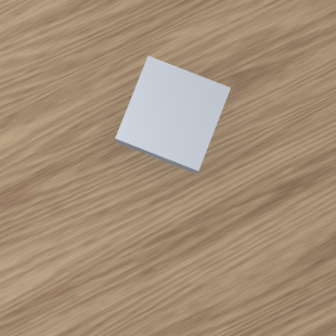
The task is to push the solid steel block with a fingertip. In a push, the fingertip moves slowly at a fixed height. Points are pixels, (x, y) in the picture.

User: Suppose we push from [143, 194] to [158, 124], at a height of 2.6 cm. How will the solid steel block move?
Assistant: It slides, and turns clockwise by about 10° (seen from above).
